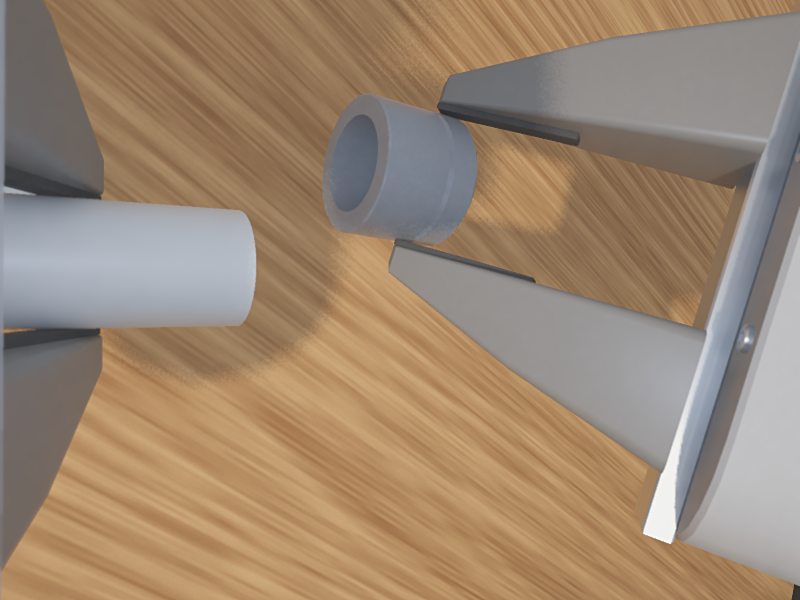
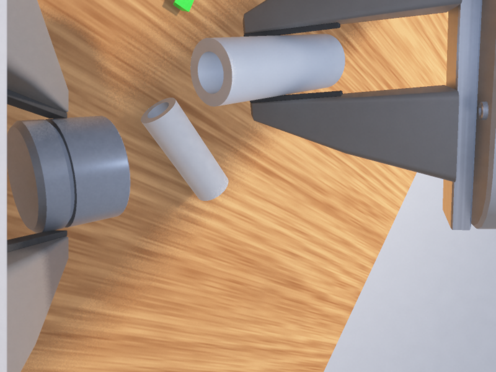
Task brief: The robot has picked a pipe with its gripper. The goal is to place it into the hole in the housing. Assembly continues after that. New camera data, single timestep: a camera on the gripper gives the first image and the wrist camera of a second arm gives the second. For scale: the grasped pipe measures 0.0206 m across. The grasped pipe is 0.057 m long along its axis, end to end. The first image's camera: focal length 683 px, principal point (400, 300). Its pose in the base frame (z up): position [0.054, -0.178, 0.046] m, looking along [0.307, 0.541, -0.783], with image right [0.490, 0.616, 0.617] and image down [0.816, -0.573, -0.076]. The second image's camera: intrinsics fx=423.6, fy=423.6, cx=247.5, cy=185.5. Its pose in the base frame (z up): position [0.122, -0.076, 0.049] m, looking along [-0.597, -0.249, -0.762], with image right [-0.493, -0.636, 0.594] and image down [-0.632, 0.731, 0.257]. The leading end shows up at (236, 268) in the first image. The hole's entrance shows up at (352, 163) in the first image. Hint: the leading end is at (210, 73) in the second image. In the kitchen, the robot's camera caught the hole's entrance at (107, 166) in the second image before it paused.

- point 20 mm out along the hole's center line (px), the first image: (267, 144)
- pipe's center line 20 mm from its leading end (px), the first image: (116, 264)
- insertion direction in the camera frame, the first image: [0.84, 0.09, 0.54]
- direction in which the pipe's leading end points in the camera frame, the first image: [0.85, 0.00, 0.52]
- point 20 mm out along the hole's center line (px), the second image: (164, 158)
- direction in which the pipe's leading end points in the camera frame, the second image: [-0.73, 0.25, -0.64]
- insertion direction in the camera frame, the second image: [-0.75, 0.16, -0.65]
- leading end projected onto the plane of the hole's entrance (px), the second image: (121, 72)
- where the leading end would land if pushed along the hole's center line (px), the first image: (377, 285)

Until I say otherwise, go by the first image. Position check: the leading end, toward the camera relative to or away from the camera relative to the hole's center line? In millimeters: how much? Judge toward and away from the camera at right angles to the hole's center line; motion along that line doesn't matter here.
toward, 19 mm

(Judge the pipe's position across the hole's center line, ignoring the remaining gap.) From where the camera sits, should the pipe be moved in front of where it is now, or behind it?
behind

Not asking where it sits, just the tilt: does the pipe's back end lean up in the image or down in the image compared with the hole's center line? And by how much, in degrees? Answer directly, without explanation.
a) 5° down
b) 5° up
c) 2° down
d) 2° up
a

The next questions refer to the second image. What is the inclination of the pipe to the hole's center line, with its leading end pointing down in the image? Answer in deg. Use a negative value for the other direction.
5

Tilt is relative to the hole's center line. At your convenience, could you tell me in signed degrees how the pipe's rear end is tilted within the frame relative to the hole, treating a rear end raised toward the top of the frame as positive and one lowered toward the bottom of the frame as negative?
+5°

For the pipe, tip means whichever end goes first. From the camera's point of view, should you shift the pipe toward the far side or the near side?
The far side

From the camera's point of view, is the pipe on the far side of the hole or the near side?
The near side
